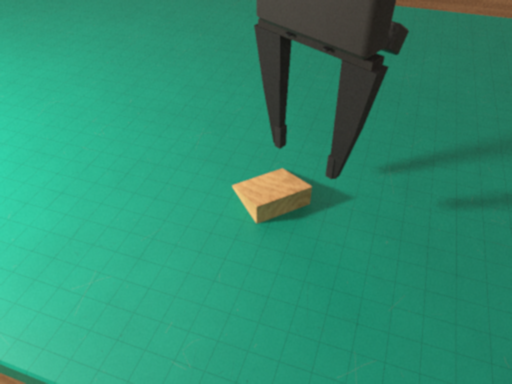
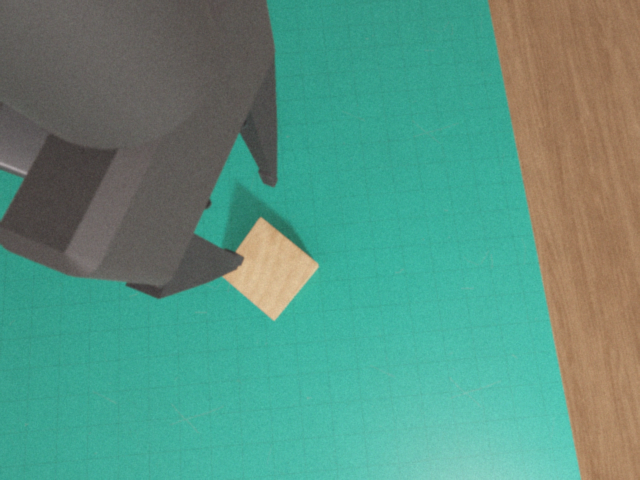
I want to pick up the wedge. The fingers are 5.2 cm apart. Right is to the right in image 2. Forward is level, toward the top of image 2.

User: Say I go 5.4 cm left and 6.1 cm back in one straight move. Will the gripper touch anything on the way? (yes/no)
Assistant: no
